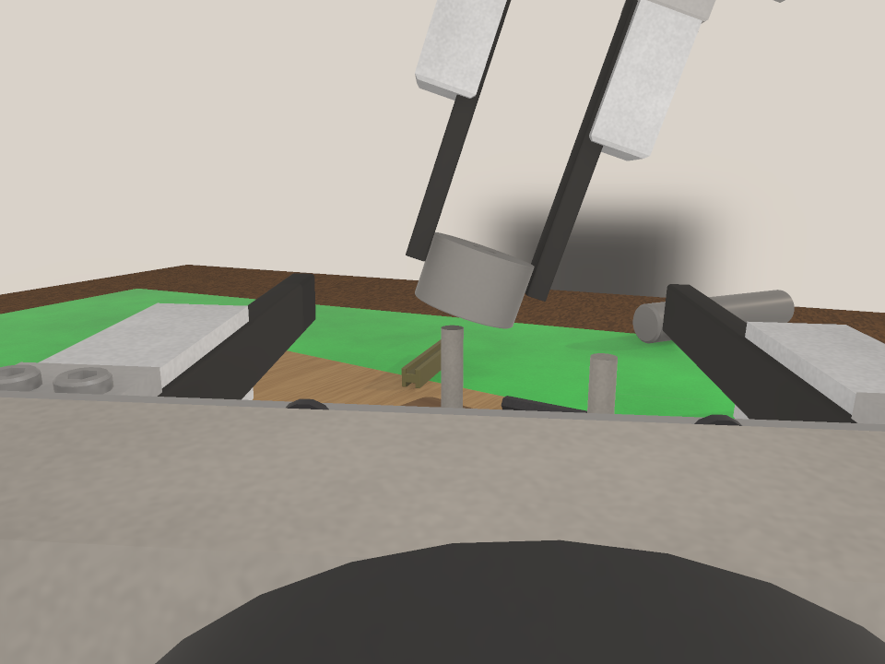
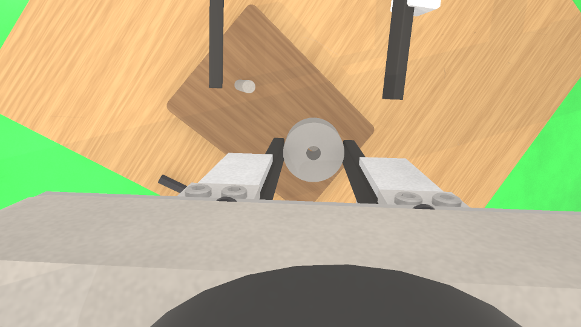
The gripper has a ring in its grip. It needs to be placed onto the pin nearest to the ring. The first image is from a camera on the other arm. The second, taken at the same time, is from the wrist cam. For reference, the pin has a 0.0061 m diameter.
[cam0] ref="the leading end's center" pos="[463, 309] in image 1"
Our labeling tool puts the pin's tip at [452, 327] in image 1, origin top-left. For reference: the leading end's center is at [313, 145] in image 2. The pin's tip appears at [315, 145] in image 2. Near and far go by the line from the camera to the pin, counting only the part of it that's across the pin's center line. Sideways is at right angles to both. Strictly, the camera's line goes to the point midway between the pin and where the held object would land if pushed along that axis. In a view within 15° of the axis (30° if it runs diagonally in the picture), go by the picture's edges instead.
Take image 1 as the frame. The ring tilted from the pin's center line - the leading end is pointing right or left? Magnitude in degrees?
Left, 18 degrees
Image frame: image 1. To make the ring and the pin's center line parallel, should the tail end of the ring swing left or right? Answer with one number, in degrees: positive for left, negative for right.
+18
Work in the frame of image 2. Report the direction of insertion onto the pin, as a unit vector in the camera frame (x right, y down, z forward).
[-0.26, -0.25, 0.93]
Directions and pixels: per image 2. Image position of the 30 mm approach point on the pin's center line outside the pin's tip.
[338, 159]
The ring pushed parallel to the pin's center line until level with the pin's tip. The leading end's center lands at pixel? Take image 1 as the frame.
[463, 328]
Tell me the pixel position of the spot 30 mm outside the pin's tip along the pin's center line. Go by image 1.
[452, 215]
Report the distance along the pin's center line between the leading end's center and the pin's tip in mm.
5.2 mm
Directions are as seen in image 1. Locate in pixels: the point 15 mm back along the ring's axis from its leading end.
[481, 256]
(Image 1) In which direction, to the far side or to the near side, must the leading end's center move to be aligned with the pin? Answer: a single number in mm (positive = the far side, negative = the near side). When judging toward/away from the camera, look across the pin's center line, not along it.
+1.4
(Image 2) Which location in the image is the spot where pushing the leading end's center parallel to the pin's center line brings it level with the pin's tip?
[309, 143]
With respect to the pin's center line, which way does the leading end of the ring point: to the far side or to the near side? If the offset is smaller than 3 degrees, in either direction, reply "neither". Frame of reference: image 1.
neither
